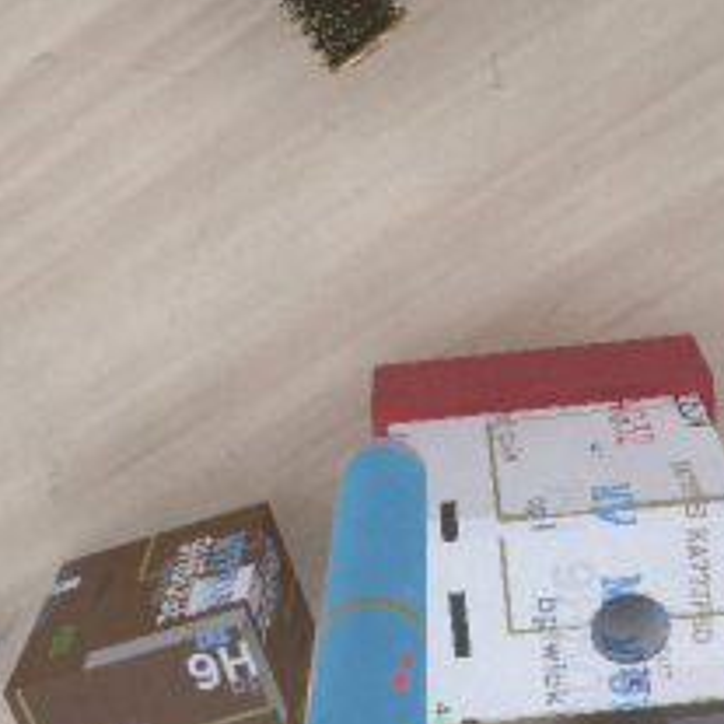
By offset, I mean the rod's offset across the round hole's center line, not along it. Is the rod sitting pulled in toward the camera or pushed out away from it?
Pulled in toward the camera, 33.1 mm.

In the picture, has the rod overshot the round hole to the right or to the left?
It has overshot to the left.

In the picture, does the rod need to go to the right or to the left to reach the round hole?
It needs to go to the right.
